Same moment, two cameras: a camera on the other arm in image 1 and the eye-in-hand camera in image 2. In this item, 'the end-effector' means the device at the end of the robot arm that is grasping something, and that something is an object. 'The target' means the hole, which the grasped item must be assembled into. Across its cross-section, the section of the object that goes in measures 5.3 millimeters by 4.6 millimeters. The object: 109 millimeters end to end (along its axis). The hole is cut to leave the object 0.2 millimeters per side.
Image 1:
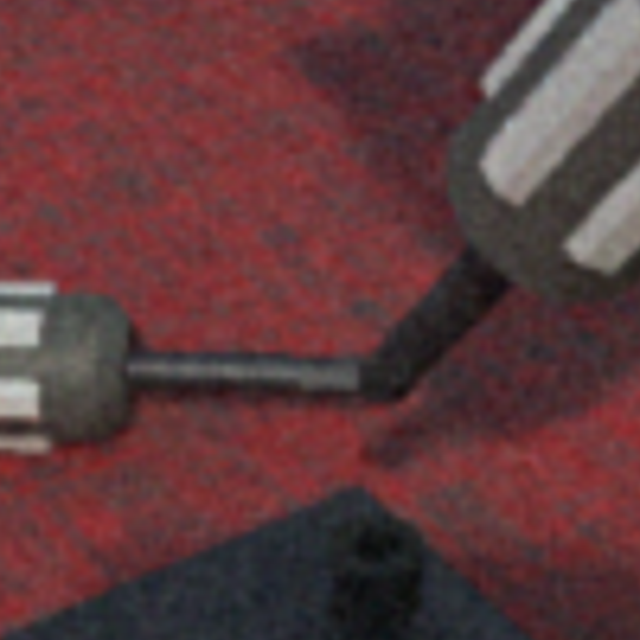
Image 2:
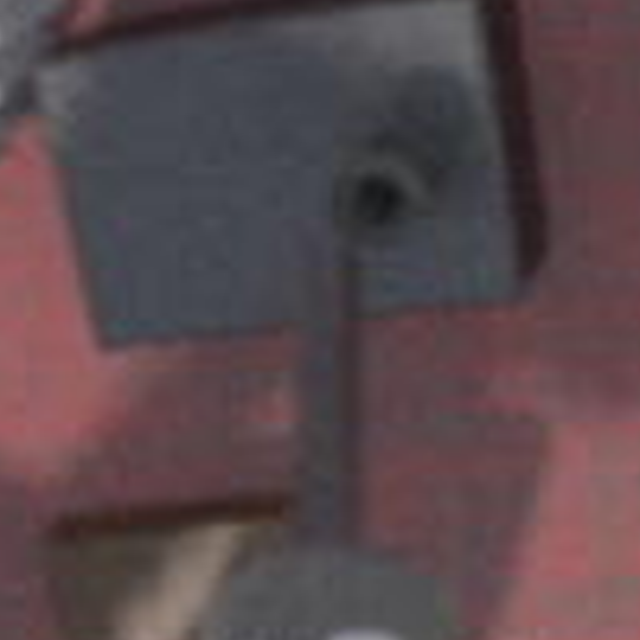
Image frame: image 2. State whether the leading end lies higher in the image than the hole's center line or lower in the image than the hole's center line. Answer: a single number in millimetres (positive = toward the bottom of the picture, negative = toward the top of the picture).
-0.8
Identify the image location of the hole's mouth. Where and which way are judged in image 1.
(375, 545)
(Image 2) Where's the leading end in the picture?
(330, 257)
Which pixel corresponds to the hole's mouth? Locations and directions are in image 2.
(377, 201)
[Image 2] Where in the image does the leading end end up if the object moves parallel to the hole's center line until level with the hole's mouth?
(383, 193)
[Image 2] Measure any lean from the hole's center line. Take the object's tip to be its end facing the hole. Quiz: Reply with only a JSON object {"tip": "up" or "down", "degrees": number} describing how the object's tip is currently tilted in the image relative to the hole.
{"tip": "up", "degrees": 33}
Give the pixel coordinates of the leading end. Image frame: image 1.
(378, 385)
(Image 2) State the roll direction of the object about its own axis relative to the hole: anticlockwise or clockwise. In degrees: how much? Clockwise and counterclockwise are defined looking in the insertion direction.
Hard to tell from this view: somewhere between 20° clockwise and 8° anticlockwise. I'd look again from closer, or from another side.
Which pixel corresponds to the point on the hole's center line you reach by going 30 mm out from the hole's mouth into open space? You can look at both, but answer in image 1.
(377, 294)
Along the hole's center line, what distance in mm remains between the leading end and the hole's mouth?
18.9 mm
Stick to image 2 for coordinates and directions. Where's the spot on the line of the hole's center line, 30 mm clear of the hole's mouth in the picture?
(288, 311)
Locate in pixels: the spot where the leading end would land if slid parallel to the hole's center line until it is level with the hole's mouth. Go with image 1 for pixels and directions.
(377, 538)
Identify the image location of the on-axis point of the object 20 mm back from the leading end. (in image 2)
(328, 453)
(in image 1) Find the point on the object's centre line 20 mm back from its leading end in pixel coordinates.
(471, 286)
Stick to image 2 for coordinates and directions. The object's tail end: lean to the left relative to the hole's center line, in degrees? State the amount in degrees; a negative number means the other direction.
-8
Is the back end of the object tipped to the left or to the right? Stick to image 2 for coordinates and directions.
right
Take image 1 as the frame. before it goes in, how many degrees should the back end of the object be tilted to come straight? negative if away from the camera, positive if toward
-26°
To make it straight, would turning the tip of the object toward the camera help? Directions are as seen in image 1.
Yes
